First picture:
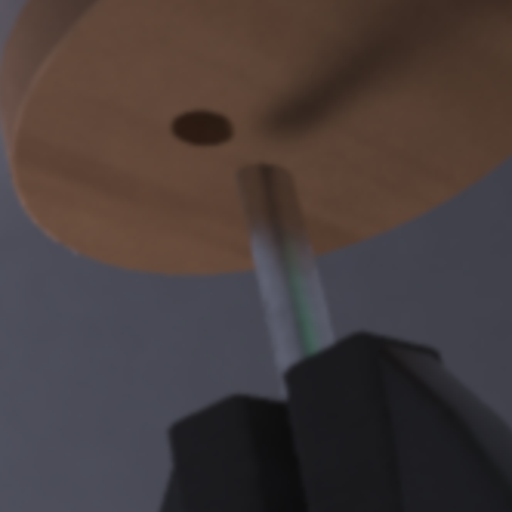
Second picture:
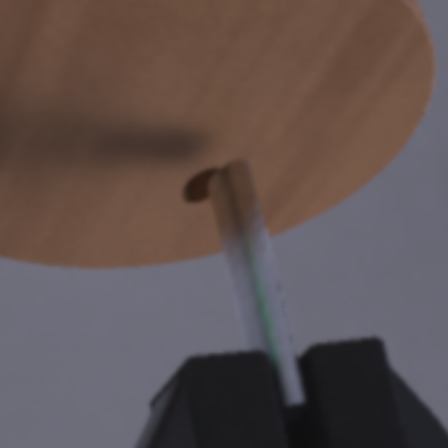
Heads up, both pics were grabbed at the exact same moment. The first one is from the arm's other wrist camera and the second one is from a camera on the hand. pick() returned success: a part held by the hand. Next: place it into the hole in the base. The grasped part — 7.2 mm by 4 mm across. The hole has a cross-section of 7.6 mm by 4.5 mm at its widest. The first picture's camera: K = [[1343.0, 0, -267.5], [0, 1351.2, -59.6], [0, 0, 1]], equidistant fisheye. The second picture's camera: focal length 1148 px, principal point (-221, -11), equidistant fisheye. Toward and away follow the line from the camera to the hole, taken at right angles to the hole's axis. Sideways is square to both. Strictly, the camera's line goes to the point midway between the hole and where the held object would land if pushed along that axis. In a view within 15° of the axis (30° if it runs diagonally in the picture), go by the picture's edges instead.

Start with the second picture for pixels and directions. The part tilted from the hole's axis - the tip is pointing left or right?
Left
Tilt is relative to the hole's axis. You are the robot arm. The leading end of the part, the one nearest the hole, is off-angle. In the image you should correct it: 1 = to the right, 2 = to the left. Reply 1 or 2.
1
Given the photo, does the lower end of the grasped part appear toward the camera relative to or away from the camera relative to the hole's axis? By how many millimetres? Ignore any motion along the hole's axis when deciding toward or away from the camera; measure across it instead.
6.6 mm toward
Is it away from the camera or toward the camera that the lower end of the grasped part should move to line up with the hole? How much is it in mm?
6.6 mm away
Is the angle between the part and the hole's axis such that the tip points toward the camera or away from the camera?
Toward
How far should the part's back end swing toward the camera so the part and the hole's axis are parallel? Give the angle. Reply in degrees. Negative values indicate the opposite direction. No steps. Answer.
1.9
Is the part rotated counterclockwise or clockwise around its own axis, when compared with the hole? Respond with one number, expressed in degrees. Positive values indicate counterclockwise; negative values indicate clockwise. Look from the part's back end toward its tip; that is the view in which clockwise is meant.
2.8
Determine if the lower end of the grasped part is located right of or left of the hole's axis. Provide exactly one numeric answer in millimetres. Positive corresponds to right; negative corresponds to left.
2.9
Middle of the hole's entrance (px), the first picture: (203, 128)
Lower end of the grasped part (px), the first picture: (264, 177)
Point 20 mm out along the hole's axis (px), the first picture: (264, 330)
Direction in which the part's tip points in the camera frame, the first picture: [-0.01, -0.76, 0.64]
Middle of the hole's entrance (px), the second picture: (203, 185)
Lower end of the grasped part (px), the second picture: (229, 177)
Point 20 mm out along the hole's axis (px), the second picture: (227, 355)
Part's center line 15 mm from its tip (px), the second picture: (260, 309)
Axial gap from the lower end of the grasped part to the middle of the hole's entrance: 3.3 mm
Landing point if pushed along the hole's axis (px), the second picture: (224, 150)
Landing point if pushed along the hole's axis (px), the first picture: (254, 147)
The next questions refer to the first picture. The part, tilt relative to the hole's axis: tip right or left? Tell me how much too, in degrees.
3.8° right
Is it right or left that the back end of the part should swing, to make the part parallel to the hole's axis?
Right
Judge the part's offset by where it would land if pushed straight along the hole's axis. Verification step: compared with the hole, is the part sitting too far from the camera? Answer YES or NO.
YES
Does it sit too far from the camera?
Yes.
